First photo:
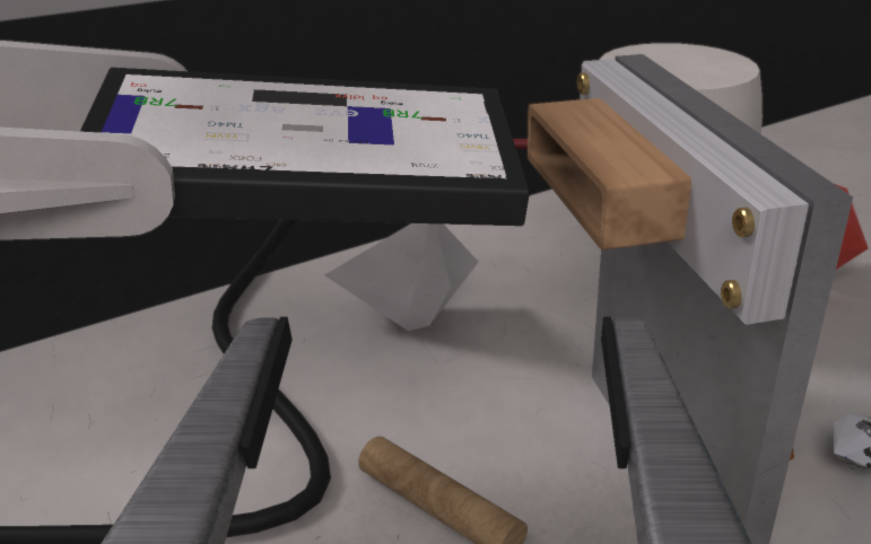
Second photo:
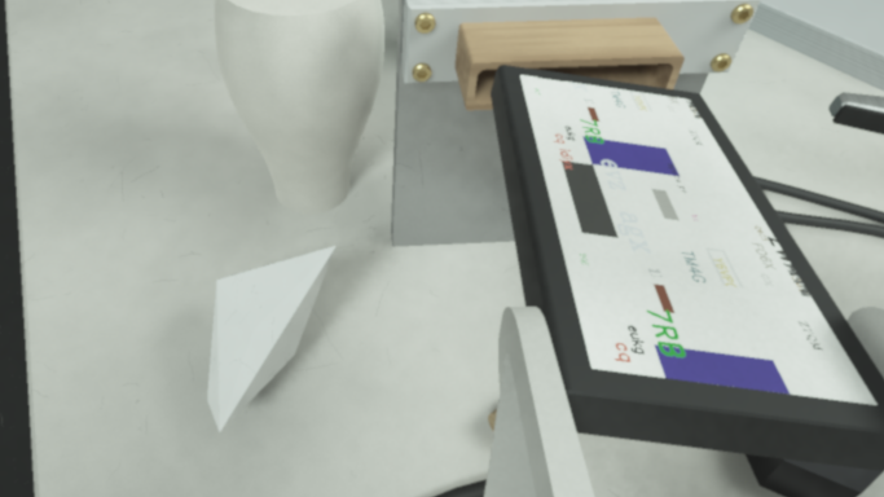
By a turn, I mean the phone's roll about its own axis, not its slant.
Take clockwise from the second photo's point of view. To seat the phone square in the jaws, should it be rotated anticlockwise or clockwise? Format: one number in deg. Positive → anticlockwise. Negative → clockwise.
+8
